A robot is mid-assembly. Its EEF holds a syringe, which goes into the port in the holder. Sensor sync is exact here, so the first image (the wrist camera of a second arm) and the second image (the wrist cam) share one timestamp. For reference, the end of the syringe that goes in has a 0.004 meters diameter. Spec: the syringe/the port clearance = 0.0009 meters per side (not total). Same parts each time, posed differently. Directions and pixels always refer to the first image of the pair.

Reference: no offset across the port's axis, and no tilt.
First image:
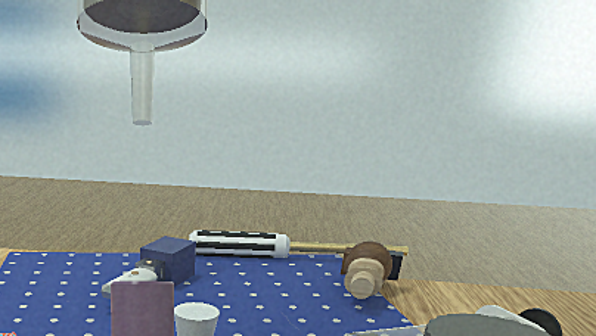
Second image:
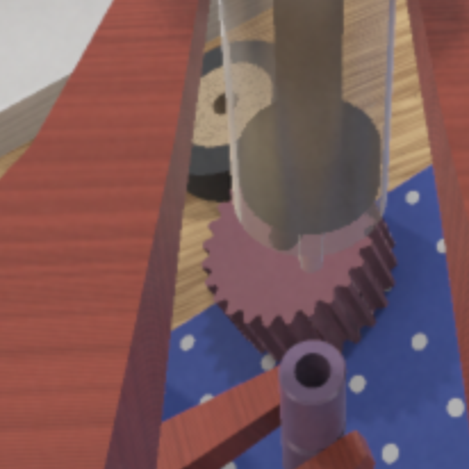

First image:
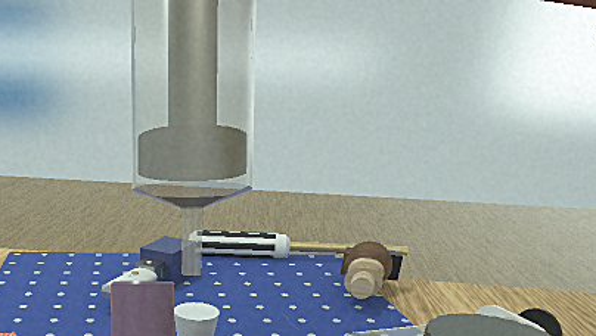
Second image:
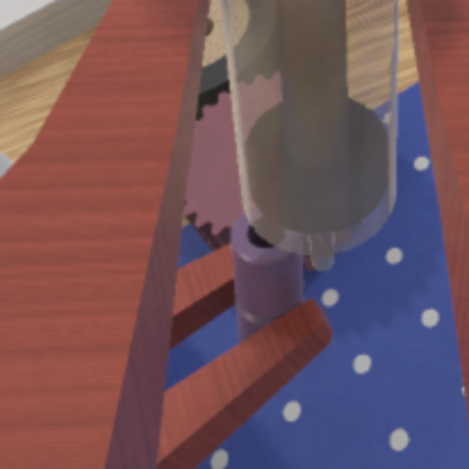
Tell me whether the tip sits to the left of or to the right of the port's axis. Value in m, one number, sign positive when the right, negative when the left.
+0.0085

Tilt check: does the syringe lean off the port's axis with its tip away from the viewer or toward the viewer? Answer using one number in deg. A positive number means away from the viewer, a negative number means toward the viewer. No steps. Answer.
+2

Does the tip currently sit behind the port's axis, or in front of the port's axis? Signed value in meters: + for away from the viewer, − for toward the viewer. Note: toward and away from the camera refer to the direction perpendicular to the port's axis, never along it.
+0.0060
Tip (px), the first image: (191, 275)
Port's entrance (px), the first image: (142, 281)
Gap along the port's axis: 0.0011 m

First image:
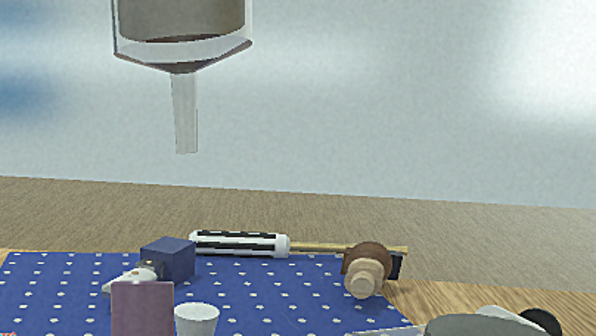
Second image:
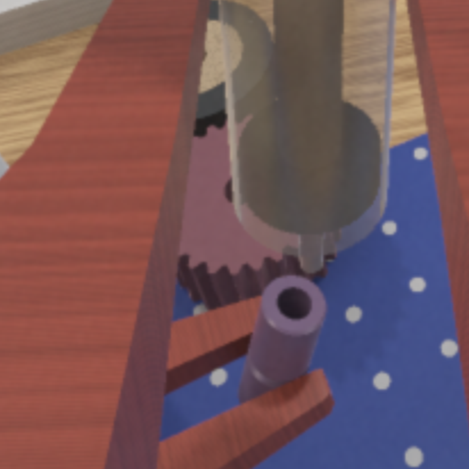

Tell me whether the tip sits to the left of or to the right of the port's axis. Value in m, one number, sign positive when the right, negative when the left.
+0.0072

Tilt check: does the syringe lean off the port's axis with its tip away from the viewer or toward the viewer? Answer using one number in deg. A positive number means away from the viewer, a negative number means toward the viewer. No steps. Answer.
+11

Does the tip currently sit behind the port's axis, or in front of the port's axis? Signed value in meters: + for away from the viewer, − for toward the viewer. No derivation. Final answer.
-0.0033
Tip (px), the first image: (186, 153)
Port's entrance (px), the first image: (142, 281)
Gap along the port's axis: 0.0202 m
